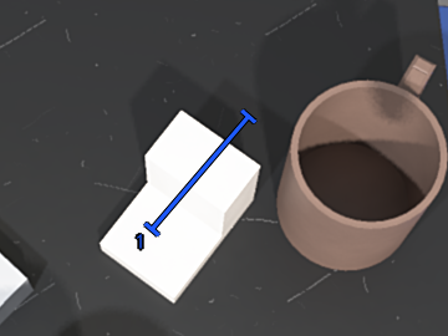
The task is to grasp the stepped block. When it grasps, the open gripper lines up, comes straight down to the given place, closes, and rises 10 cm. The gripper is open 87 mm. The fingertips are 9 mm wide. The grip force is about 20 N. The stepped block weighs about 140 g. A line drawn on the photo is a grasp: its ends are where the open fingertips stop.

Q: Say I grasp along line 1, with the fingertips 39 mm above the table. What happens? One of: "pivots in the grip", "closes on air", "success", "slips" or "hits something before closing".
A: success
